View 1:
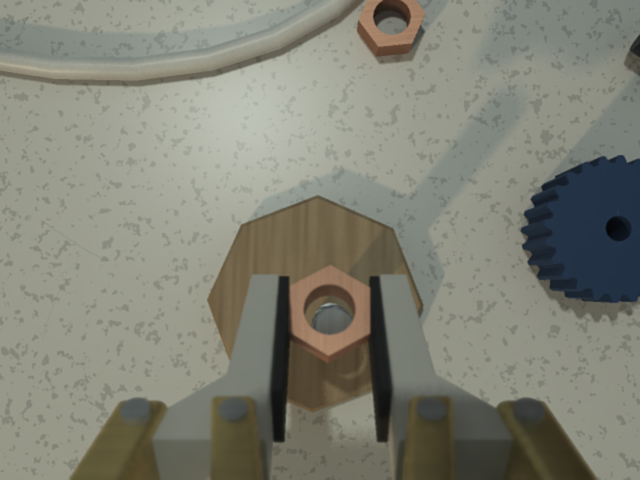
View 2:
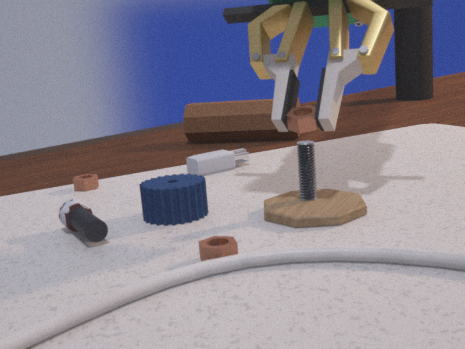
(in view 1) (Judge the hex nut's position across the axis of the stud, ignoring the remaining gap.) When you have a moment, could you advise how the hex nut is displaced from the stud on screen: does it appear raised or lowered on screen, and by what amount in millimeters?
Raised, 2.5 mm
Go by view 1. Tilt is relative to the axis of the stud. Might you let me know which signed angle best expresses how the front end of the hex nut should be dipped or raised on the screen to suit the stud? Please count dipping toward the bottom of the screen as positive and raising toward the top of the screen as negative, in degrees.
-17°
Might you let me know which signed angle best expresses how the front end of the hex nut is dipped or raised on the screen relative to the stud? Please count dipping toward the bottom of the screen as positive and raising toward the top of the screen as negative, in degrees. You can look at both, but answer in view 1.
+17°
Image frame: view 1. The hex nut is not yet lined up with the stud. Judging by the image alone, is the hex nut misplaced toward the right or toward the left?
Toward the left
